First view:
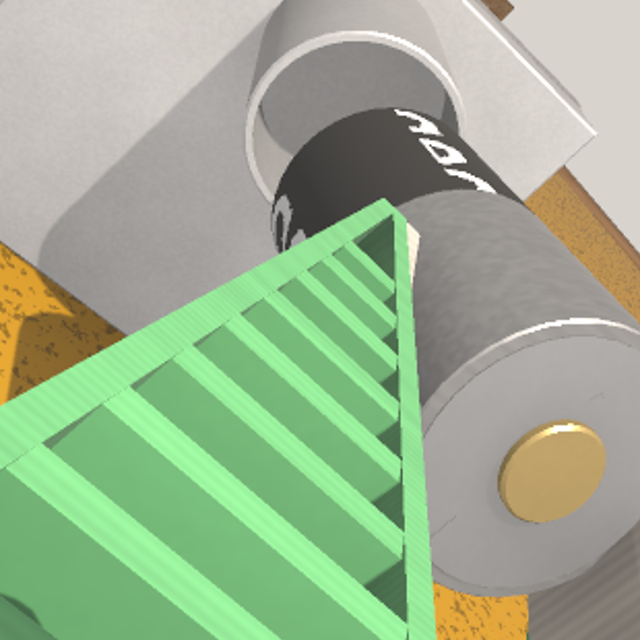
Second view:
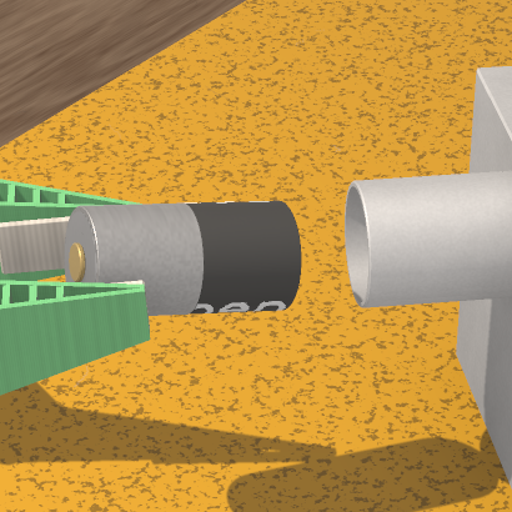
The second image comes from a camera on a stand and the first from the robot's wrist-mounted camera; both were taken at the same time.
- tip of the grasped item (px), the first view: [379, 208]
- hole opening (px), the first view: [357, 140]
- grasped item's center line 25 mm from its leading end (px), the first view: [447, 311]
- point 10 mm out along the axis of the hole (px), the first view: [359, 167]
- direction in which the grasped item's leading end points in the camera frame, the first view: [-0.36, -0.34, 0.87]
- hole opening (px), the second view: [356, 244]
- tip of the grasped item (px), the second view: [281, 255]
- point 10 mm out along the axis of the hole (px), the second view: [315, 247]
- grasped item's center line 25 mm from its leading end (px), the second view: [182, 258]
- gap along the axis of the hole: 18.7 mm
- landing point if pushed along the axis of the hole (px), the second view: [359, 250]
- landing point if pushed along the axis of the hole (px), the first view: [373, 153]

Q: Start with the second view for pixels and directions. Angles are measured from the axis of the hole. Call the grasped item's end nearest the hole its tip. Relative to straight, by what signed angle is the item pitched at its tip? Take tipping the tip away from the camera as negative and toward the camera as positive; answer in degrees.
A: -13°

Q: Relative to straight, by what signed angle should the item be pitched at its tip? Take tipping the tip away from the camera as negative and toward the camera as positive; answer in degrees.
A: +13°

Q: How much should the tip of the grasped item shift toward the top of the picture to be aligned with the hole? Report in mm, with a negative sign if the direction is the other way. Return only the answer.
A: 1.4

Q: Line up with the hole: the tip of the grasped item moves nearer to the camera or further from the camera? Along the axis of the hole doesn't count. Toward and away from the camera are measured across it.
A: further

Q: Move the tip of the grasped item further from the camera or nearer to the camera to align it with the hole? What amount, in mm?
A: further, 2.6 mm

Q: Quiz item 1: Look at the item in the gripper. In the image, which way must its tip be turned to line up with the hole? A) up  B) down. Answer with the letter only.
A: A
